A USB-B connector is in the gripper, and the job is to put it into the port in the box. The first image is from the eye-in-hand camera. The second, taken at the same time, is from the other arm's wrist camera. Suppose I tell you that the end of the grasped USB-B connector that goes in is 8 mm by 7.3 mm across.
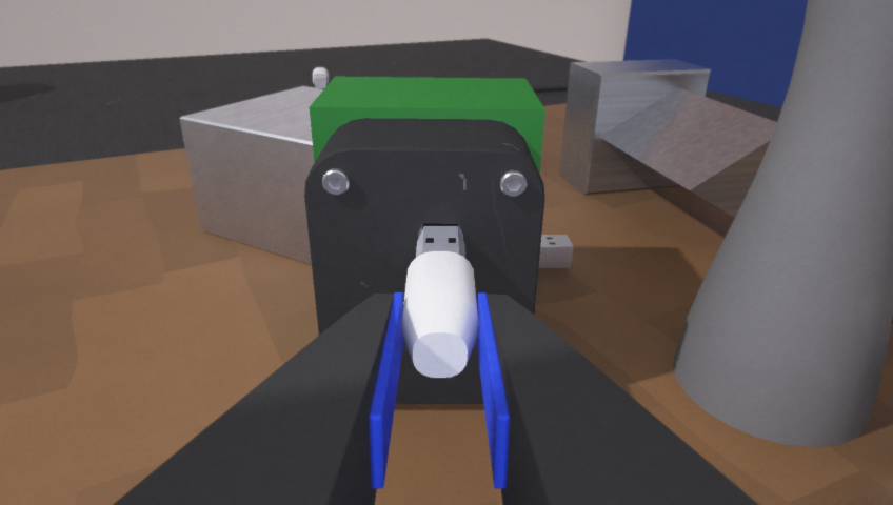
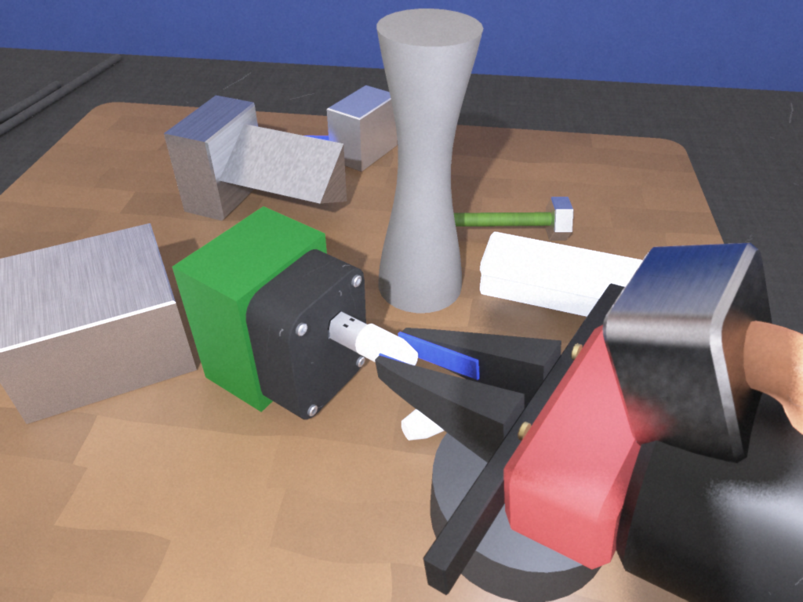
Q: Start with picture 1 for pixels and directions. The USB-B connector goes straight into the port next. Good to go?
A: Yes. It's lined up and straight, so slide it straight in.
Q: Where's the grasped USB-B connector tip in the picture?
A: (440, 245)
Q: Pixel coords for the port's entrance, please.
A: (440, 245)
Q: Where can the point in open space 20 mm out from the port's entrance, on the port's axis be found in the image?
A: (439, 307)
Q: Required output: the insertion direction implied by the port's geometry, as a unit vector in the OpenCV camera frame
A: [-0.01, -0.46, 0.89]
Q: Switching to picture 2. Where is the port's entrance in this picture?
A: (335, 323)
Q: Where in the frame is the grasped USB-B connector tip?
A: (336, 323)
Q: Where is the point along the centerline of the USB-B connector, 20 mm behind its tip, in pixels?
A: (383, 348)
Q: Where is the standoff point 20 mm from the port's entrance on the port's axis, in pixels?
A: (383, 348)
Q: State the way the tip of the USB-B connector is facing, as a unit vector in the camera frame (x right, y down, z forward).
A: [-0.83, -0.39, 0.41]
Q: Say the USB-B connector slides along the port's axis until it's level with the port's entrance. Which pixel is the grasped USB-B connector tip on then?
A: (335, 323)
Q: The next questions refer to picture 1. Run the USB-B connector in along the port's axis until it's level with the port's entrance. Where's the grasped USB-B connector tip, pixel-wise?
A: (440, 244)
